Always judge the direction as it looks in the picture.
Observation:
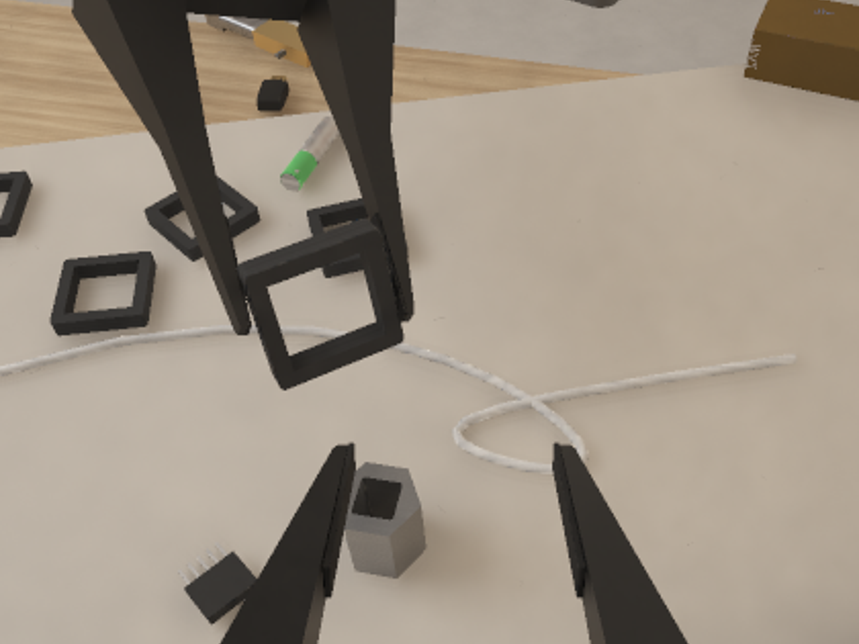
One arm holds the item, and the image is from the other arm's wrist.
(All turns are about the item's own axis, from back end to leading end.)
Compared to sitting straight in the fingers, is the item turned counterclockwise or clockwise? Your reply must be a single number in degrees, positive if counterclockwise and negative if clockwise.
19.7
